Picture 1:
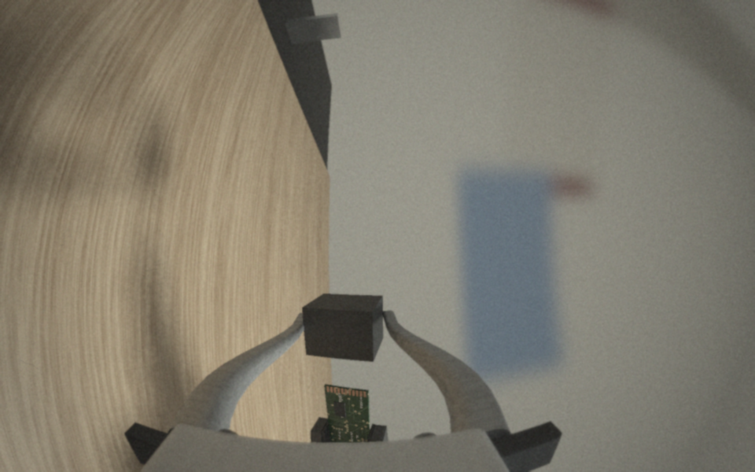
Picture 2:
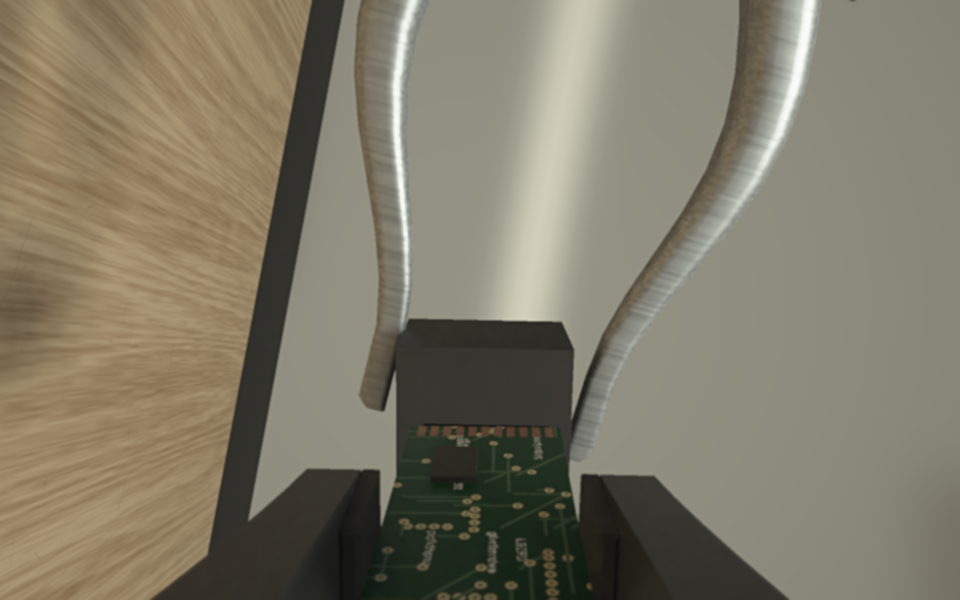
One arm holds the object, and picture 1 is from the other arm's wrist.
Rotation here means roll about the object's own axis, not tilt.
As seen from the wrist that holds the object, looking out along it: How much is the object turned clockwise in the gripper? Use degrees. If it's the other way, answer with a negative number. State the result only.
-1
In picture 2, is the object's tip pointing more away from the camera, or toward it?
Away
